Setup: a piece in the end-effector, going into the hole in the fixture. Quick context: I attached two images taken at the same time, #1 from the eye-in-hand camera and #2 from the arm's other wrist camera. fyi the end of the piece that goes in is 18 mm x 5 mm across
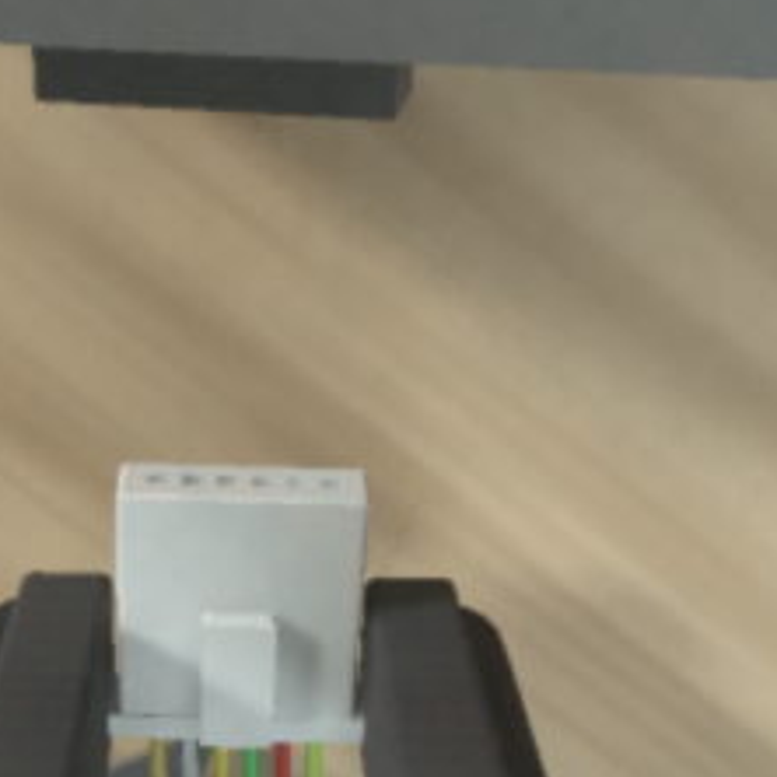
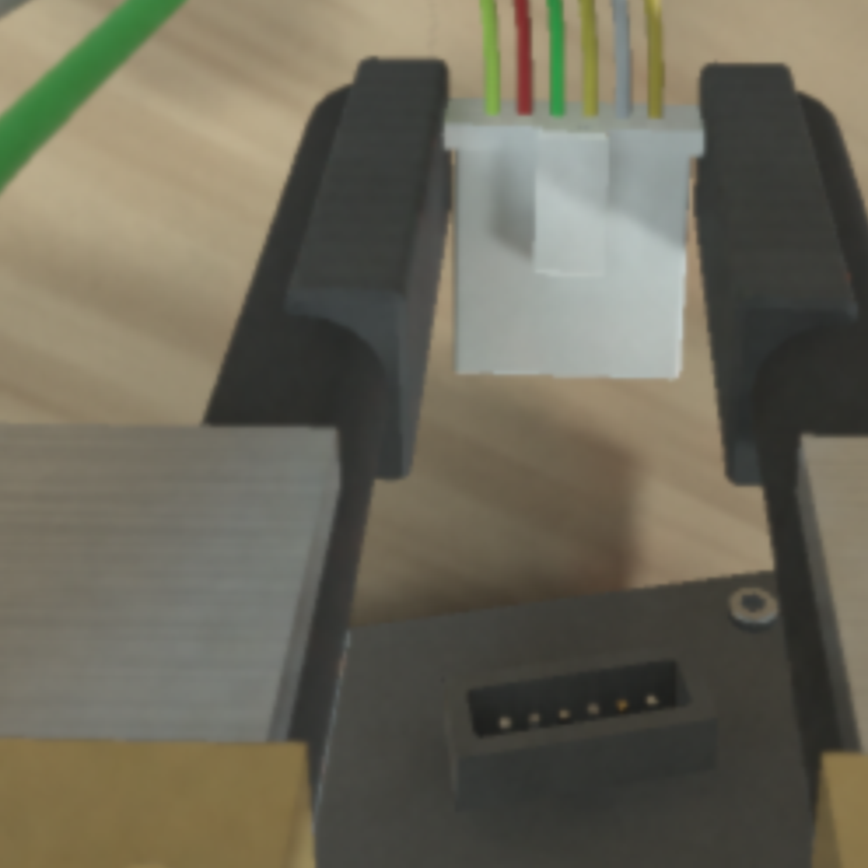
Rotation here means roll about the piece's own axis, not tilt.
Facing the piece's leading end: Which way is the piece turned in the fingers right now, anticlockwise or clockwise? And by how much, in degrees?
0.0 degrees
